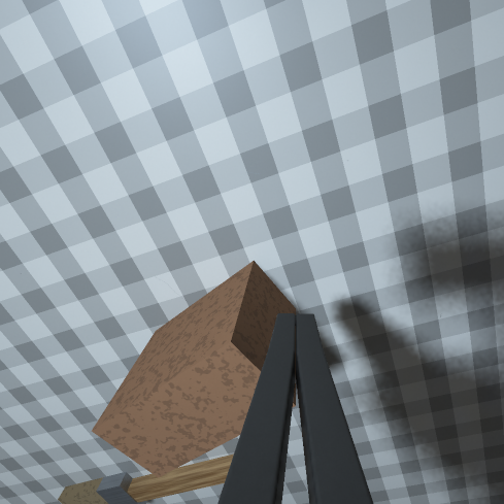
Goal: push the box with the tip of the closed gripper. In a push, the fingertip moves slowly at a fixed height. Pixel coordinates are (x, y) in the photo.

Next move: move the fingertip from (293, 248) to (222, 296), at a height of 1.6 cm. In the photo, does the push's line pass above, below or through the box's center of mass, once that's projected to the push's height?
Above it

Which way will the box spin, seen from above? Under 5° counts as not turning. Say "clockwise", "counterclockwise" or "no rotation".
counterclockwise
